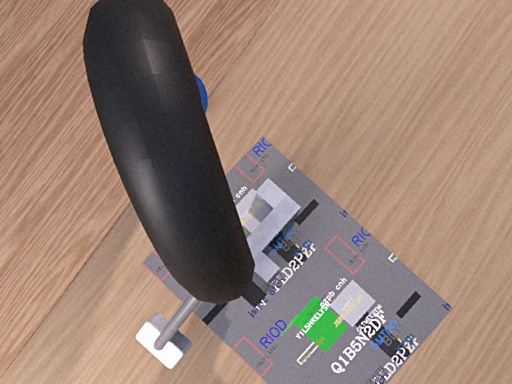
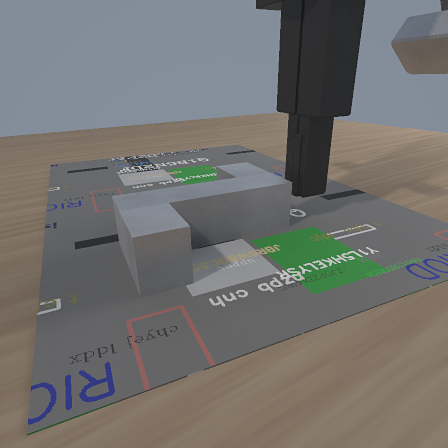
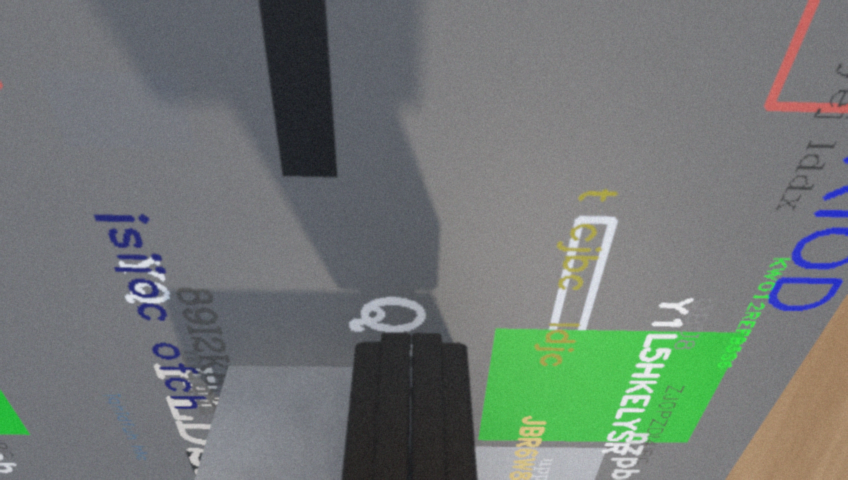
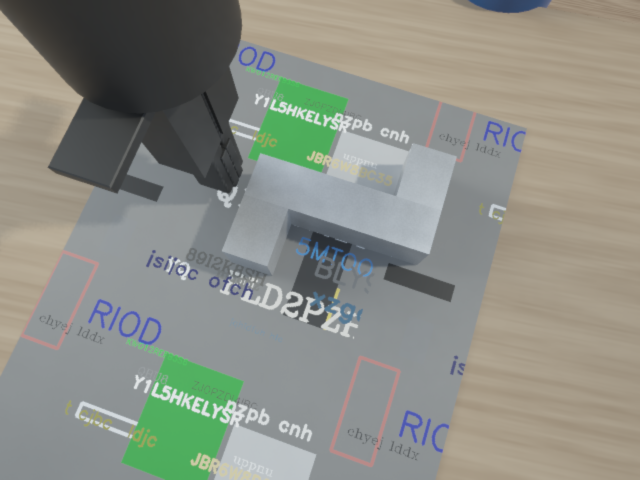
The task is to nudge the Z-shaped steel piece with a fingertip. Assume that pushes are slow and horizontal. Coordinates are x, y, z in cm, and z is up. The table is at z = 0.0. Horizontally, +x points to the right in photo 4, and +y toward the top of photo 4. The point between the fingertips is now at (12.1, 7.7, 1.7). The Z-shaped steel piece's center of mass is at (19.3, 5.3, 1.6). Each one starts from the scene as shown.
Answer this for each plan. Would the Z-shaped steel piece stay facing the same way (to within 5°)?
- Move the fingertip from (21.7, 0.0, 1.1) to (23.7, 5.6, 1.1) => No
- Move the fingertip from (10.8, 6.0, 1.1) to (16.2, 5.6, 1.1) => Yes
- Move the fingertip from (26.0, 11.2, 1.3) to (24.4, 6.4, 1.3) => No
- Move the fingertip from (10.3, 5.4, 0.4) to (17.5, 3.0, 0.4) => No
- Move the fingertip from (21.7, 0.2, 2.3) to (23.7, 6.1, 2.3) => No
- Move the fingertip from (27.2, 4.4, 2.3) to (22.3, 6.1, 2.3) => No
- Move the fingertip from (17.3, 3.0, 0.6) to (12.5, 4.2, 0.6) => No
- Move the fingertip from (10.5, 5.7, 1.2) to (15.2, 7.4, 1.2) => No
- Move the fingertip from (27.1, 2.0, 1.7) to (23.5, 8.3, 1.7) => No
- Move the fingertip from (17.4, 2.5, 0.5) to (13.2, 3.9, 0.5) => No
